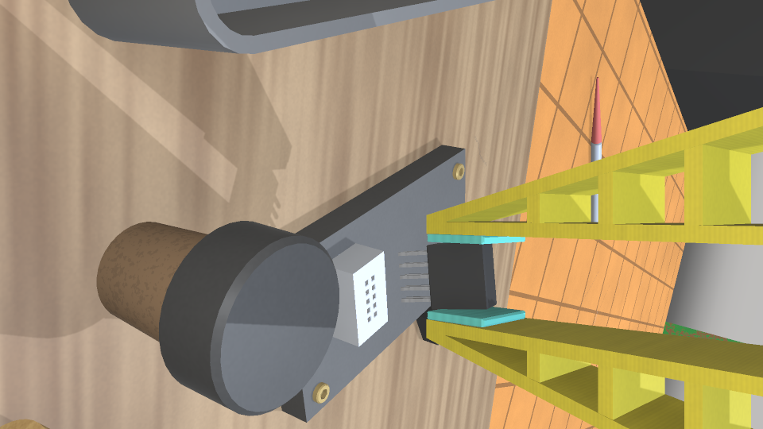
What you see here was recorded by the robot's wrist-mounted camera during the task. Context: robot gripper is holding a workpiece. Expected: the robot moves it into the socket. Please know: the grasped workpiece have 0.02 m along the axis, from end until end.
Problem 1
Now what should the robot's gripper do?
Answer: Swing the workpiece's back end 16.3 degrees toward the bottom of the picture, pivoting on its tip. Roll it 21.4 degrees anticlockwise, as seen from its back end. Shift the workpiece 7.1 mm toward the bottom of the picture and 7.2 mm away from the viewer. Then push it straight in.
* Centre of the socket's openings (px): (371, 298)
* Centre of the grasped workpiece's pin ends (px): (402, 276)
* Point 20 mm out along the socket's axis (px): (444, 323)
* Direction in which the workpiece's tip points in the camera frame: [-0.88, 0.07, 0.46]
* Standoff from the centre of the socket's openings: 10.4 mm
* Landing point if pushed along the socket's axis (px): (365, 265)
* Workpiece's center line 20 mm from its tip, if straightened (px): (484, 301)
